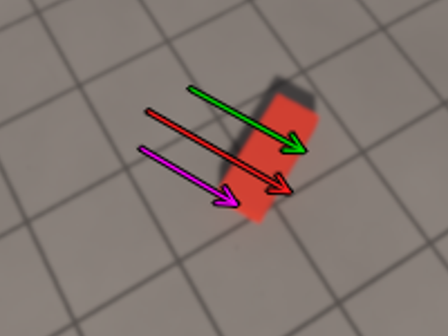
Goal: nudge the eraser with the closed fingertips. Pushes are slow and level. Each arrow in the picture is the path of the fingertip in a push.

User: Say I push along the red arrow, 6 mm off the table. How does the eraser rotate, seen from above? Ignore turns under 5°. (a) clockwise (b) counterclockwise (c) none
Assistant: b

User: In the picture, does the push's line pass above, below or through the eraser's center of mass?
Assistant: Below it

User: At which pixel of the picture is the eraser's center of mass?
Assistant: (269, 157)

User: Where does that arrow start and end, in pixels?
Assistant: From (148, 111) to (288, 191)
